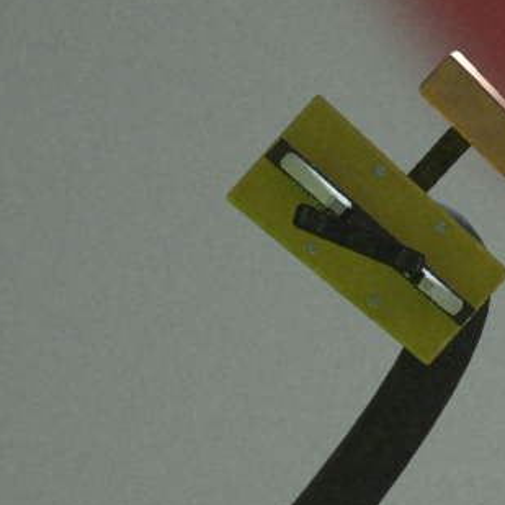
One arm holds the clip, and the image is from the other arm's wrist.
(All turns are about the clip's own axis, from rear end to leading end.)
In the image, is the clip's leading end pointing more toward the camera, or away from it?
Toward
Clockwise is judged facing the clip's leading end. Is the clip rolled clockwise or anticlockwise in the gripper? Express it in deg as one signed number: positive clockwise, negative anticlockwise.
-20
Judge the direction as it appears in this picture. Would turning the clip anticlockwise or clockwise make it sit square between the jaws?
Clockwise
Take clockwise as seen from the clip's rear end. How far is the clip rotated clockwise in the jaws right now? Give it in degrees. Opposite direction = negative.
20
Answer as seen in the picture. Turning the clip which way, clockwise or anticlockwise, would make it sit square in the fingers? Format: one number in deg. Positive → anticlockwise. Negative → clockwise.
-20
